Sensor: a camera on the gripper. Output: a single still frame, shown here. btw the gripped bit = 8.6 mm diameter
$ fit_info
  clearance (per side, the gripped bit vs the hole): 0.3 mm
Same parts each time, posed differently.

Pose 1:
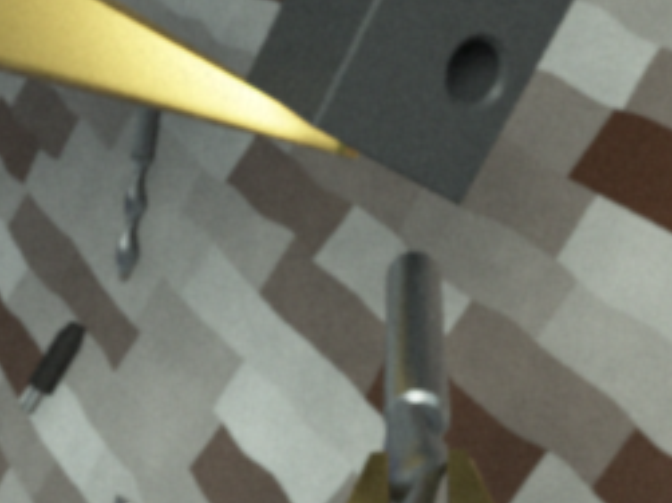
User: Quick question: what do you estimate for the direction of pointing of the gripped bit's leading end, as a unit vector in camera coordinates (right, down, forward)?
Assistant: [0.01, -0.63, 0.77]

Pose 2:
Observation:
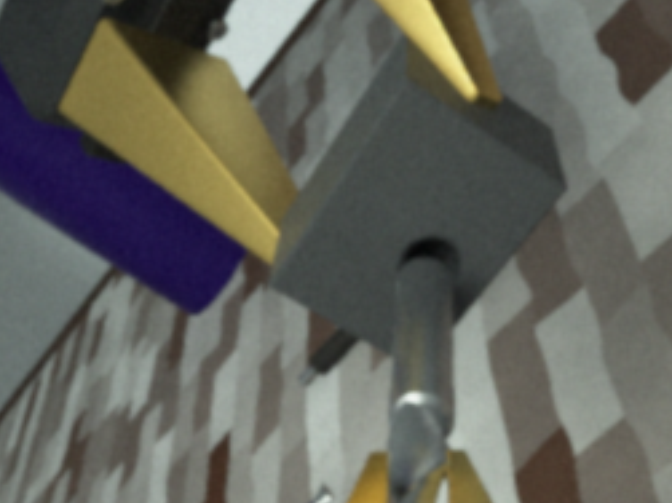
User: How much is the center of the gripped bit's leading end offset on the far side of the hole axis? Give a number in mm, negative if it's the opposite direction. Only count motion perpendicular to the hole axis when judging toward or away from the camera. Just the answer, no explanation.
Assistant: -1
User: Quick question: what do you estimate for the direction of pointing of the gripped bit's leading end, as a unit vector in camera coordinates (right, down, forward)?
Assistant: [0.04, -0.62, 0.79]

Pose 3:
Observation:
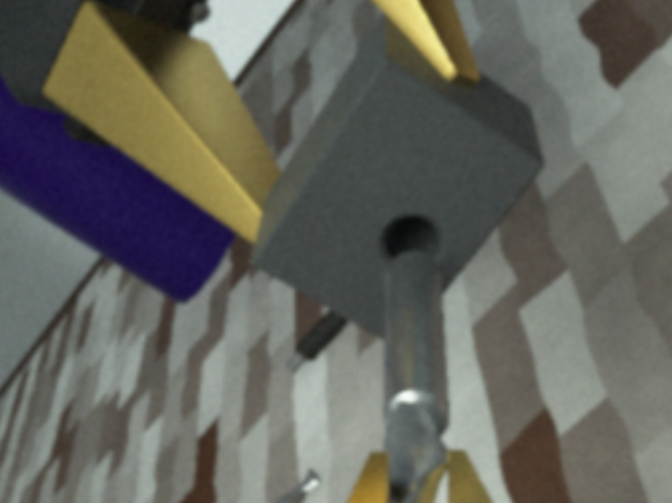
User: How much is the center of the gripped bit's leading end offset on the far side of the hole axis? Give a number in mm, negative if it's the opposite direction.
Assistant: 0
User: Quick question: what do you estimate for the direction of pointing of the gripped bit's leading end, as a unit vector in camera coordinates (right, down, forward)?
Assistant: [0.01, -0.63, 0.77]

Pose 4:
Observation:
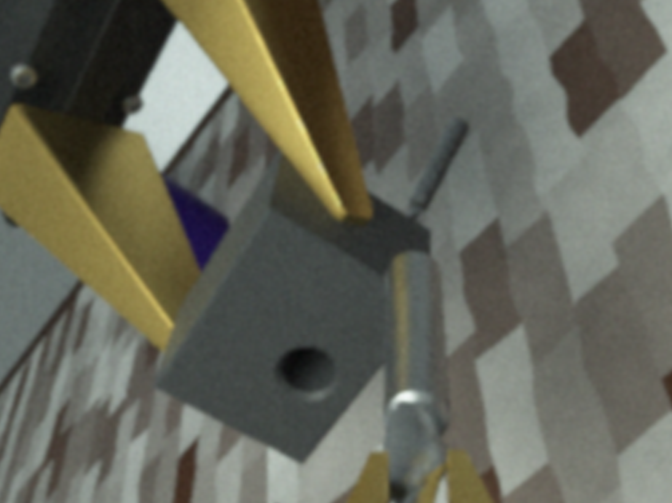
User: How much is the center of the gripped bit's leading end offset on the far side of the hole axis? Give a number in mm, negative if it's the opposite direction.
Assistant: -21
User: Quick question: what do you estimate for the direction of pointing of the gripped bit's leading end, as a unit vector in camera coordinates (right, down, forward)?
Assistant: [0.01, -0.63, 0.77]

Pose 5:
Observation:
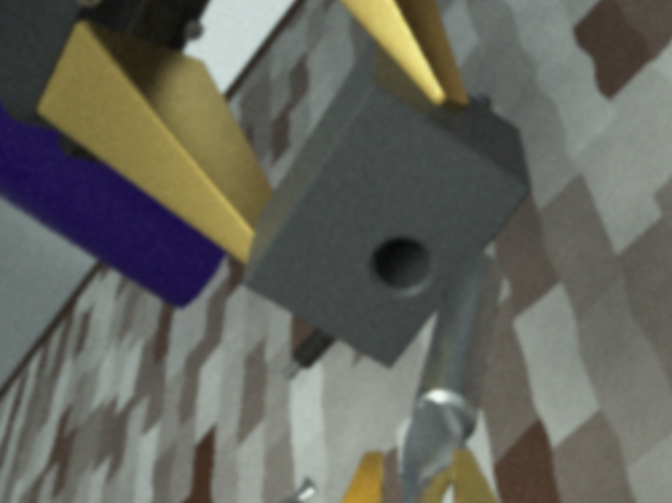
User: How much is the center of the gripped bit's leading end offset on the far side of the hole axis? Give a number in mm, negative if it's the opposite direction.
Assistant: -3
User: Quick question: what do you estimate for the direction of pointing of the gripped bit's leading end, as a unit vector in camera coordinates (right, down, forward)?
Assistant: [0.17, -0.63, 0.76]

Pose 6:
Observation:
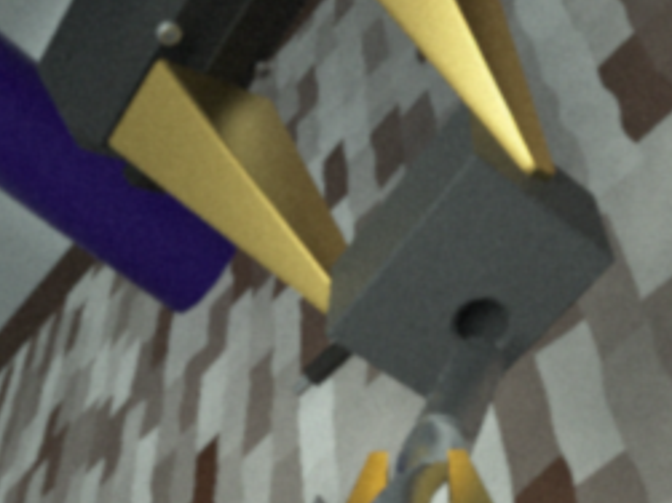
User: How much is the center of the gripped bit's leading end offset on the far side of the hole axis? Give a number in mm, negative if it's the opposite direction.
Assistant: -1
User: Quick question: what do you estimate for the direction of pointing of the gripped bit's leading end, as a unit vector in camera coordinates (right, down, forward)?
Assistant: [0.21, -0.39, 0.90]

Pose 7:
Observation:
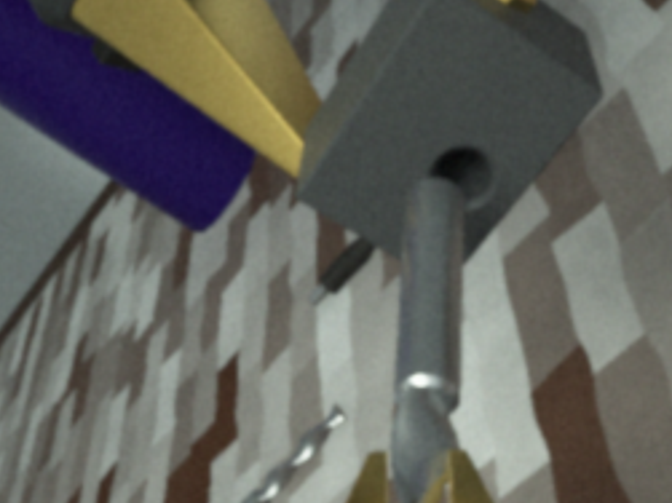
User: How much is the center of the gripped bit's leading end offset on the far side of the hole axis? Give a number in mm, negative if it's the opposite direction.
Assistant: -3
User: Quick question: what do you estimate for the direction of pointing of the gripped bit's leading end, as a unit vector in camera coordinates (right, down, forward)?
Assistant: [0.06, -0.81, 0.59]

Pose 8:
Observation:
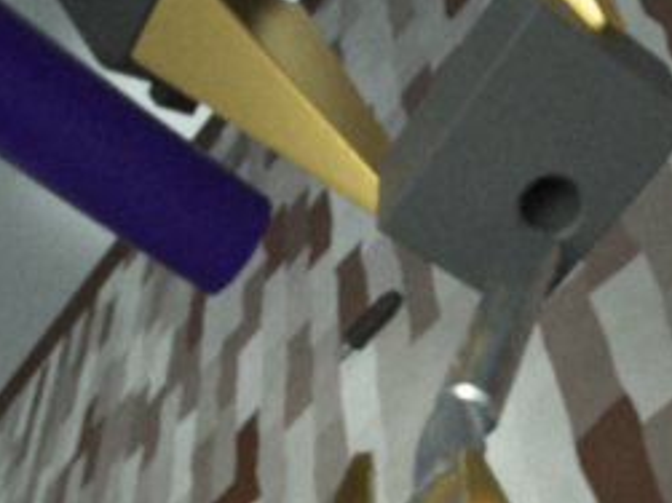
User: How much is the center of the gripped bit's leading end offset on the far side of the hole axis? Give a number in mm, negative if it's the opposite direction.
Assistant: 3
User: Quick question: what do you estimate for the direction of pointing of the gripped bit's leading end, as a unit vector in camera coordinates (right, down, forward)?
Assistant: [0.31, -0.68, 0.67]
